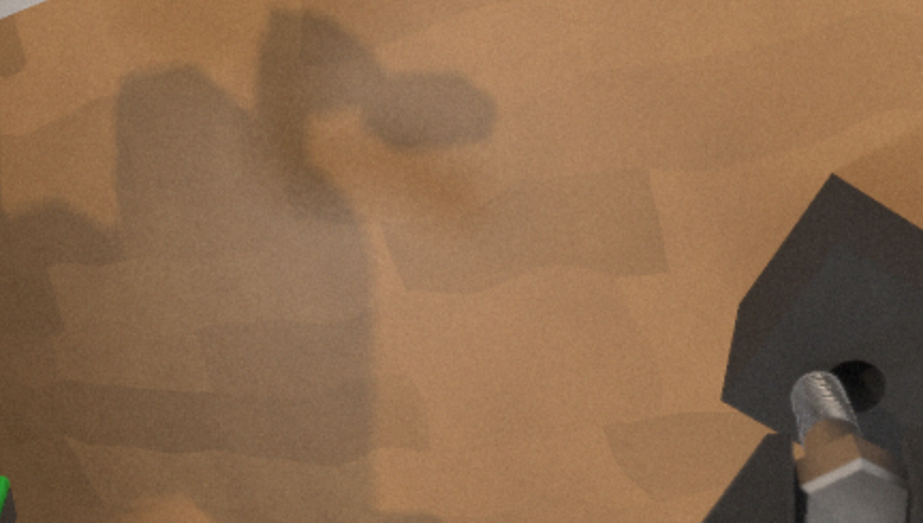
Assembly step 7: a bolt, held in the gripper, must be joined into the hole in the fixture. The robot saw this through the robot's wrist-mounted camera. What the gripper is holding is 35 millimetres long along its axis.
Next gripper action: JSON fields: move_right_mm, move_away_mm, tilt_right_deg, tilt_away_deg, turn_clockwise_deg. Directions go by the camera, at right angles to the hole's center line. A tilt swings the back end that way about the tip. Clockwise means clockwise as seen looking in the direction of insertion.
{"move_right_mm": 5.5, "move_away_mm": 0.0, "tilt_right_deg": -7, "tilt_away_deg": 5, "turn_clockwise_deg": 0}
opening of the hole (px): [854, 387]
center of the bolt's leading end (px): [817, 394]
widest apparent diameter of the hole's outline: 63 px
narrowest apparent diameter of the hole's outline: 53 px
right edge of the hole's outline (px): [885, 384]
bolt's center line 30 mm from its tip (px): [848, 493]
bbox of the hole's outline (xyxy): [823, 360, 885, 413]
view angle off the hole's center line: 29°
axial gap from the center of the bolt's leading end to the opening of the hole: 1.7 mm
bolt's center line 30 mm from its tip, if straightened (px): [819, 515]
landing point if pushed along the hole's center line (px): [817, 389]
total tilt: 9°
